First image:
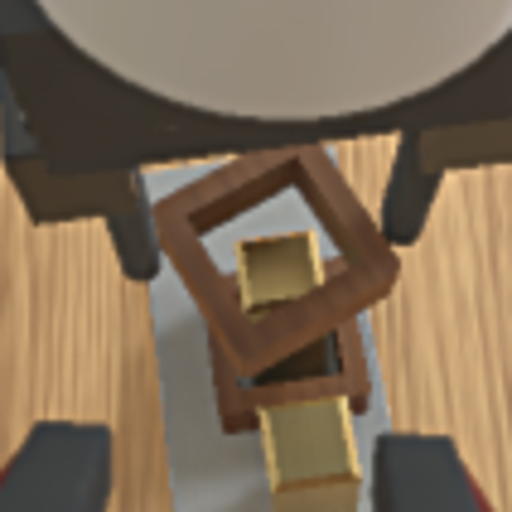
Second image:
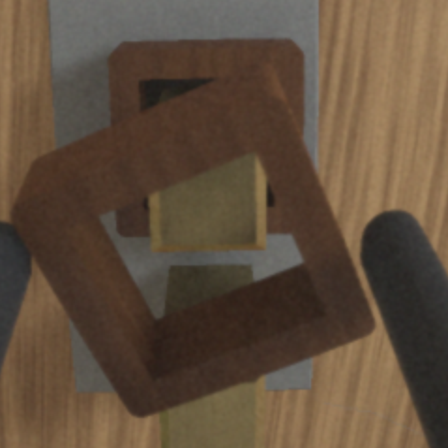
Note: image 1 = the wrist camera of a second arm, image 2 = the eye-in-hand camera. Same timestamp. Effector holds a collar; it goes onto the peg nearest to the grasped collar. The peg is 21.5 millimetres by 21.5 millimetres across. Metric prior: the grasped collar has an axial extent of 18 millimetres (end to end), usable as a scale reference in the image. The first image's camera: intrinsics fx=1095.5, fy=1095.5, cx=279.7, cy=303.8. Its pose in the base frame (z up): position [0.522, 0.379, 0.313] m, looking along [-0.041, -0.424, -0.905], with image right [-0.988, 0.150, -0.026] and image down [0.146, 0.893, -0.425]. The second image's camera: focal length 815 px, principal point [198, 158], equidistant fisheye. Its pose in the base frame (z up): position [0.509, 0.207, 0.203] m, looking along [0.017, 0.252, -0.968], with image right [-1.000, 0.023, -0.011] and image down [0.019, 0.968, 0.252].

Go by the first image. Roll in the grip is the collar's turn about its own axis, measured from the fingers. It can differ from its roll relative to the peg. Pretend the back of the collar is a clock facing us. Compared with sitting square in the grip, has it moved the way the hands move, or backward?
It has moved backward, 23°.

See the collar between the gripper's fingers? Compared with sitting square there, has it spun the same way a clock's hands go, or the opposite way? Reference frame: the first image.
It has spun the opposite way to a clock's hands, by 23°.

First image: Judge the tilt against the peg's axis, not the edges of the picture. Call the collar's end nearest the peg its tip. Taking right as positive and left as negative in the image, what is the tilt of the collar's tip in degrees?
-2°

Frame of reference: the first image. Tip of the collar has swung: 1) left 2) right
1

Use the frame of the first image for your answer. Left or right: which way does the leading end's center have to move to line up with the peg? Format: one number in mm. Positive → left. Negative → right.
-1

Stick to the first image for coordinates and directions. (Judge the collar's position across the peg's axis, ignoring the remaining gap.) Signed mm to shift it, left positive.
-1 mm

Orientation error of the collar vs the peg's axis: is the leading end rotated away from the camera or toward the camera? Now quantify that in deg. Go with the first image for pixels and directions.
Away, 8°

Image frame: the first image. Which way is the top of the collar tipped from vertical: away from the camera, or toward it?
toward

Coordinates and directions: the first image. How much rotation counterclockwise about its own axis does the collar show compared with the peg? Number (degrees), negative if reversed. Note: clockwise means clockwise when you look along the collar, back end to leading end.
23

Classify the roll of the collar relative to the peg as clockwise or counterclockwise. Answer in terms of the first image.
Counterclockwise

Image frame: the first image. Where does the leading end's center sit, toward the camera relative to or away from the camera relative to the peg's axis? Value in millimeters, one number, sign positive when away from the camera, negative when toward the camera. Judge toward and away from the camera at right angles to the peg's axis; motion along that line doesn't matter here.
-2

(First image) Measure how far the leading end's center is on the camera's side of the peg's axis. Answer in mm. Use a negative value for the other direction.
2
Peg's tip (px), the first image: [280, 267]
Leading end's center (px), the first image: [273, 263]
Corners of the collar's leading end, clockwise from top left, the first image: [152, 234], [302, 152], [396, 292], [242, 382]
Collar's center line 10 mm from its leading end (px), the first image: [274, 249]
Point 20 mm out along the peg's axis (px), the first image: [277, 229]
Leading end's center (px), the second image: [198, 221]
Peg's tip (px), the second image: [207, 199]
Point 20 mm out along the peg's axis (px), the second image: [207, 237]
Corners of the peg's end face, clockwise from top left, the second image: [157, 152], [256, 151], [256, 243], [161, 245]
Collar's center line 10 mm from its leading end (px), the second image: [199, 249]
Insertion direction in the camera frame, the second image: [0.01, -0.25, 0.97]
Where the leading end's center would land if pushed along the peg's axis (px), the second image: [198, 209]
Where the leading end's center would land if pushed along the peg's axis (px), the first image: [274, 275]
